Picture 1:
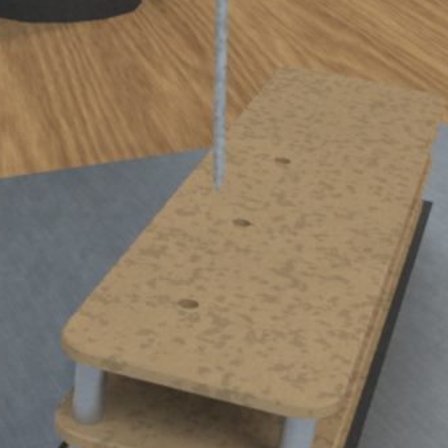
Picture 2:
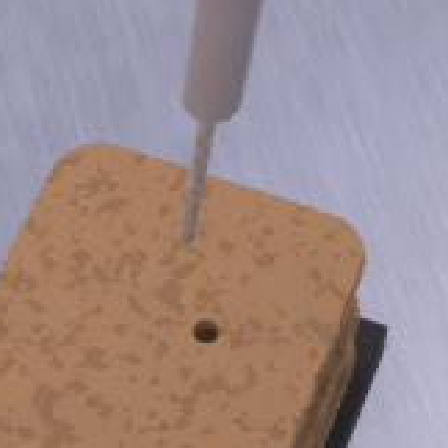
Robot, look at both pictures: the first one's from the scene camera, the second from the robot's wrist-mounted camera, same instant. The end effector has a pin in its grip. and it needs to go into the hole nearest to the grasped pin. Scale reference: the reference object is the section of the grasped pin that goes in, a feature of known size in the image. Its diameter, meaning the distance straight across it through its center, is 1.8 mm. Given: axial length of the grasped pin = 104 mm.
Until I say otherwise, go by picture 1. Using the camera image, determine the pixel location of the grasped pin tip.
x=218, y=193

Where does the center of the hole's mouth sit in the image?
x=188, y=303

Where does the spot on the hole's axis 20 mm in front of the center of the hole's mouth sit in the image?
x=203, y=190

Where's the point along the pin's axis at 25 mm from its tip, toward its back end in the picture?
x=220, y=27

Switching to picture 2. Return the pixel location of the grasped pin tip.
x=185, y=243

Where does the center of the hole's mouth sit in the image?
x=206, y=331

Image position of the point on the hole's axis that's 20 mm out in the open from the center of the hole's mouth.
x=203, y=251

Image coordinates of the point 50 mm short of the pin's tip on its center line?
x=219, y=53

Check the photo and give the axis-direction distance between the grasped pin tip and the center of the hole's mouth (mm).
20.1 mm

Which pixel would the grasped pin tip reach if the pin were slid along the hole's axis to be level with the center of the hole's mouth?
x=189, y=324

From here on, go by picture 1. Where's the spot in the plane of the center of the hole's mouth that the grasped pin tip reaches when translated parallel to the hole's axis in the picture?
x=201, y=307

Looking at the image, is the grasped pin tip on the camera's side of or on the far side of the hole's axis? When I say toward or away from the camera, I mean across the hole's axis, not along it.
camera's side

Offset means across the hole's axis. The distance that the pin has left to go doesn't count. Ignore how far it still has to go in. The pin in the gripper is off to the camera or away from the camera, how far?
To the camera, 0.7 mm.

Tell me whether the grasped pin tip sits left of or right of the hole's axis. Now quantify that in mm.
right, 2.2 mm

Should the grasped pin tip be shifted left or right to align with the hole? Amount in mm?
left, 2.2 mm

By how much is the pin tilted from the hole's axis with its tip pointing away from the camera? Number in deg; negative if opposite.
-9

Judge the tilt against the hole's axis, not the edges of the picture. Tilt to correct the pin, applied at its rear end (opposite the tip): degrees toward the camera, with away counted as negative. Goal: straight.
9°

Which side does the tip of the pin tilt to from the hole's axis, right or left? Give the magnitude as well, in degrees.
right, 7°

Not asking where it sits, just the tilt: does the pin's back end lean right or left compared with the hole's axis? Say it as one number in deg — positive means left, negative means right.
7

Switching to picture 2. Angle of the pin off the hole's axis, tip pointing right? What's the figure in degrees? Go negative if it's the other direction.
-5

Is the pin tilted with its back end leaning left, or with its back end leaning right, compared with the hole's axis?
right

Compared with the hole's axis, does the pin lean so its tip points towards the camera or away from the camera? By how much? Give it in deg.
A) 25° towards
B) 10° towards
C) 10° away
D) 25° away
C
